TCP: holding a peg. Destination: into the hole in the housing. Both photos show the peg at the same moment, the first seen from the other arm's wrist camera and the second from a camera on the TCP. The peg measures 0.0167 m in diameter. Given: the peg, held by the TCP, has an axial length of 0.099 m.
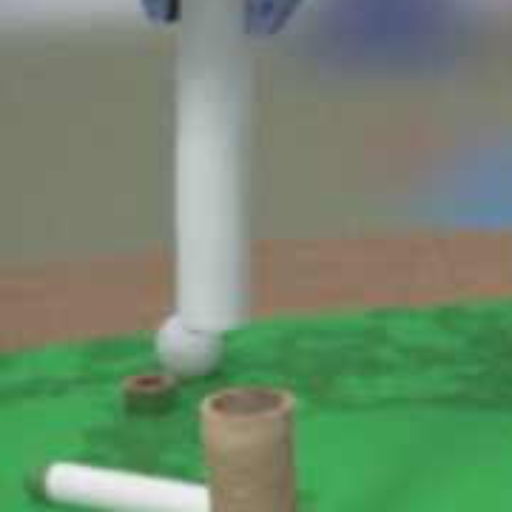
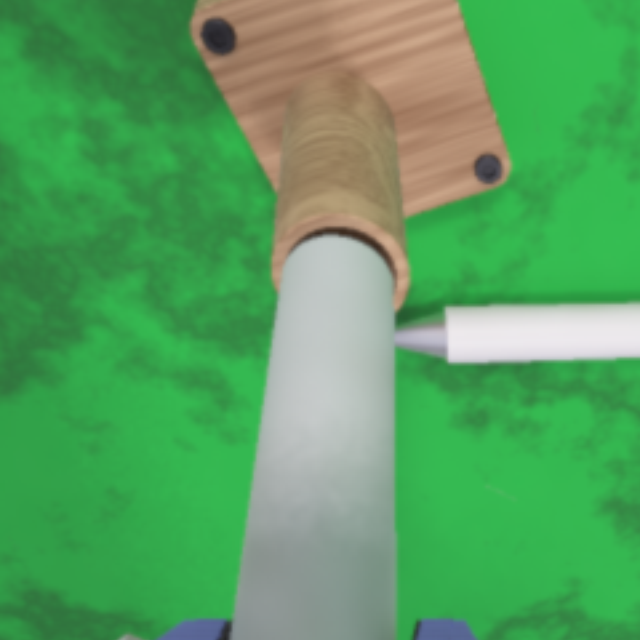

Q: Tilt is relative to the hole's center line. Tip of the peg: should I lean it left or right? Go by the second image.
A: Left.
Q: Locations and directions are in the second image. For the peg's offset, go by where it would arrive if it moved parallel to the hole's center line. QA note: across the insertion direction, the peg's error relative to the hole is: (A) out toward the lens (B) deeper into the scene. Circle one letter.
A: A
